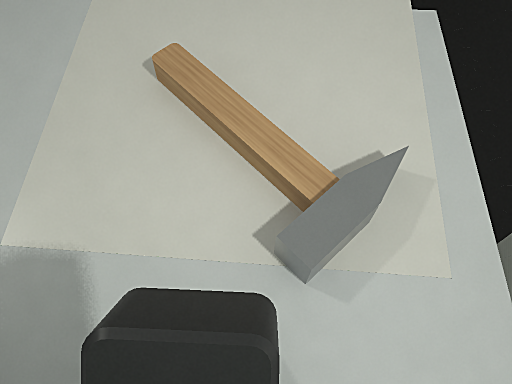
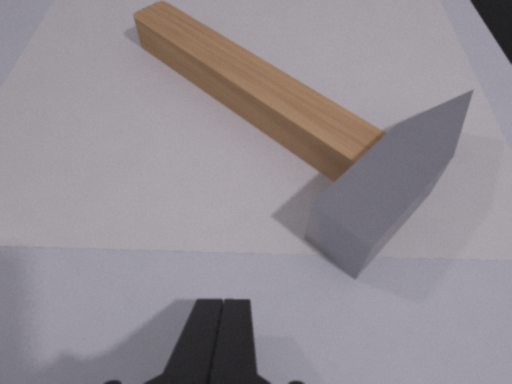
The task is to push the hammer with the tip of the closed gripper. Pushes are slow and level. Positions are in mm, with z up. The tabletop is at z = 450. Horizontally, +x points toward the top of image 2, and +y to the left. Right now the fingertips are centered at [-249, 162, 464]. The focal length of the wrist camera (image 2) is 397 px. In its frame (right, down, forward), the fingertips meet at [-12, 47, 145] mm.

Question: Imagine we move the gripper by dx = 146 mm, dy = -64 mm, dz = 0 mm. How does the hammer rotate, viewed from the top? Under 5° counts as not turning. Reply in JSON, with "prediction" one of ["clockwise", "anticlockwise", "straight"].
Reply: {"prediction": "clockwise"}

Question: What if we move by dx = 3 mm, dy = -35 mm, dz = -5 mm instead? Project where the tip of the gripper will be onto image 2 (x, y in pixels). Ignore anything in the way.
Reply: [316, 318]

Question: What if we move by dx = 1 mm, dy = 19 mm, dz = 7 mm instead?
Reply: [166, 311]
